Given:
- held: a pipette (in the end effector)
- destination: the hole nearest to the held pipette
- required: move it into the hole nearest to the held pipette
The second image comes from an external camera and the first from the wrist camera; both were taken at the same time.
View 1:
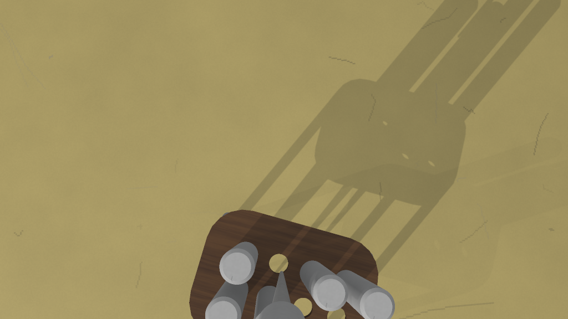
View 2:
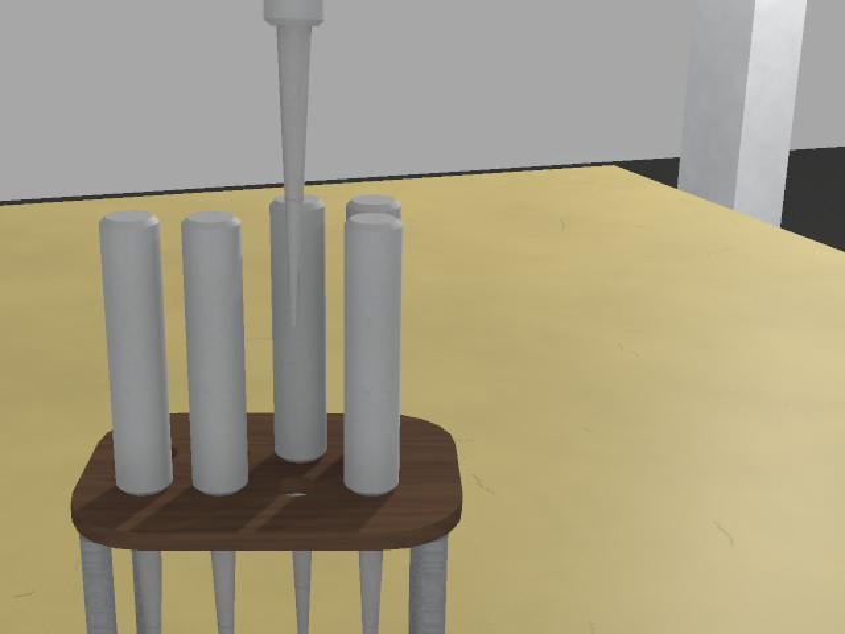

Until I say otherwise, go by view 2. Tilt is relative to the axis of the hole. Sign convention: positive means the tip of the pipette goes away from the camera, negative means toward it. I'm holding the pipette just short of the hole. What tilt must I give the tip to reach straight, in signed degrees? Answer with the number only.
5.9
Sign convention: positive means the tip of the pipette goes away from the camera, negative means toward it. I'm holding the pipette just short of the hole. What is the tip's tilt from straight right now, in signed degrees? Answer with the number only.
-5.9
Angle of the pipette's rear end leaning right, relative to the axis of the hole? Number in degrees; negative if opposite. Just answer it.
0.8
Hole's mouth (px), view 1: (278, 263)
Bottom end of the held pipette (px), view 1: (281, 272)
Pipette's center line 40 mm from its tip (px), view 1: (281, 311)
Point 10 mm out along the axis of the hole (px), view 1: (279, 266)
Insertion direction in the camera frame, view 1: [-0.04, 0.14, 0.99]
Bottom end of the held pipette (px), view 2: (293, 325)
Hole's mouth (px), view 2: (296, 486)
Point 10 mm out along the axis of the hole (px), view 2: (295, 434)
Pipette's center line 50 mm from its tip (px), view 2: (294, 18)
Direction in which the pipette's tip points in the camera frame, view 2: [-0.02, 0.98, 0.22]
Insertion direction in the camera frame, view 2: [-0.02, 0.95, 0.32]
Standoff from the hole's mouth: 30 mm
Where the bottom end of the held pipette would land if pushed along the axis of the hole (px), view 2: (296, 486)
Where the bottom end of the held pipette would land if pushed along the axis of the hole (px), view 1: (278, 264)
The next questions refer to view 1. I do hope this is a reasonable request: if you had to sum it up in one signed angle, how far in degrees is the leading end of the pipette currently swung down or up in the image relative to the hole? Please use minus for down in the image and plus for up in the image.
+5.6°
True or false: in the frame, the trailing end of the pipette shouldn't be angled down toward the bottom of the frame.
True
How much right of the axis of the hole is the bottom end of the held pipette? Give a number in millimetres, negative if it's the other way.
0
